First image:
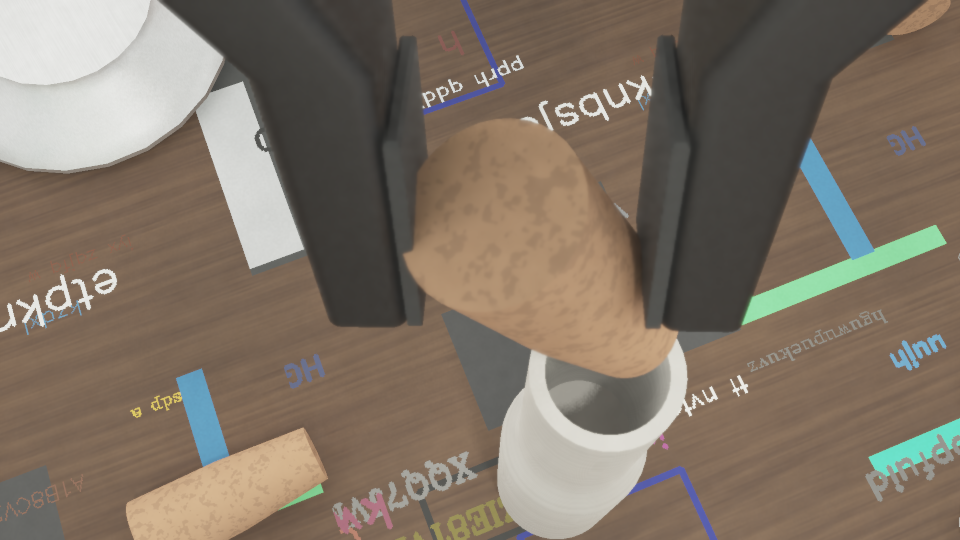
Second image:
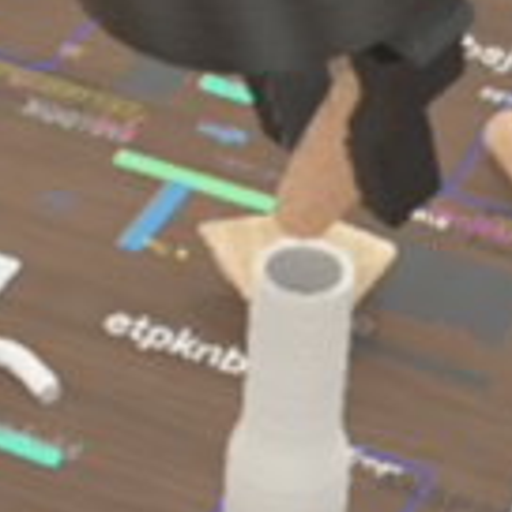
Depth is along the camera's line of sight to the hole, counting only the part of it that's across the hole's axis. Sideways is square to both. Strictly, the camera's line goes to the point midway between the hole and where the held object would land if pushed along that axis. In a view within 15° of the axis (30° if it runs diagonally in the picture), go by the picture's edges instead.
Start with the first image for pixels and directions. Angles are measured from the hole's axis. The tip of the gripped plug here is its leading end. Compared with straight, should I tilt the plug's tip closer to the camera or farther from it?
Closer to the camera.
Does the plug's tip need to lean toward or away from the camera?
It needs to lean toward the camera.
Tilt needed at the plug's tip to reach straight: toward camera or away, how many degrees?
Toward, 13°
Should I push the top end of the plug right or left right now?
Right
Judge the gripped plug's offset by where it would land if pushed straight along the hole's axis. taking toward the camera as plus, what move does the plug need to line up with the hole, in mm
+2.1 mm
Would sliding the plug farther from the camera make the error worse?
Yes
